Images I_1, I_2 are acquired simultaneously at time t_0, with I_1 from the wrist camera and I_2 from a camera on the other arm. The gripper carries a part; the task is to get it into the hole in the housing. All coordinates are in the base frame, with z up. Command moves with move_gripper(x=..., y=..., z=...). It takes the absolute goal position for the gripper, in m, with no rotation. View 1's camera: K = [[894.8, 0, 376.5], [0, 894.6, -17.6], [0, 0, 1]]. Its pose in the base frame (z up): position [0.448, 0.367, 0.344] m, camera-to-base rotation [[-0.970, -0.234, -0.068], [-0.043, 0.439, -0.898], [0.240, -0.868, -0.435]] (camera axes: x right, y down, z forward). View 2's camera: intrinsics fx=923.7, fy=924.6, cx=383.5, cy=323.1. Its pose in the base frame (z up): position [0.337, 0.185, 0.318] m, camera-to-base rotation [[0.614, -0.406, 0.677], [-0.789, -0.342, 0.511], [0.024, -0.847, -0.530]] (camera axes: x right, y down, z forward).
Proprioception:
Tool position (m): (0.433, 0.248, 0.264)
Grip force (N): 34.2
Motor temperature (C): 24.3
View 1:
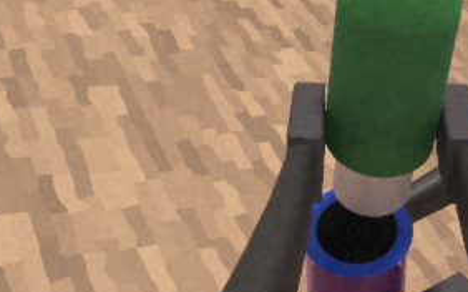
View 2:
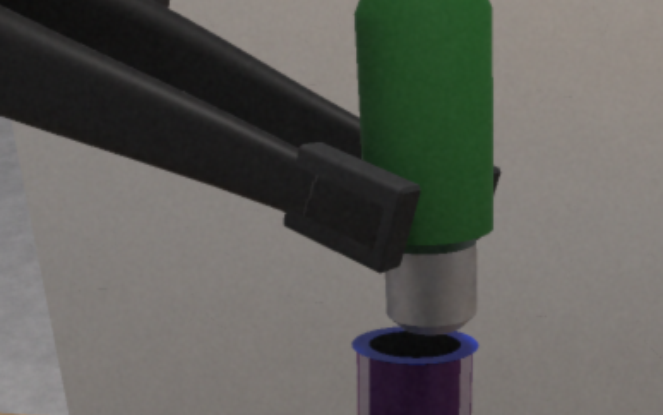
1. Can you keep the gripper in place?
move_gripper(x=0.433, y=0.248, z=0.264)
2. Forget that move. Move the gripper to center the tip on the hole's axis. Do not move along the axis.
move_gripper(x=0.435, y=0.252, z=0.263)
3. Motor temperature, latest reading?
24.3 C
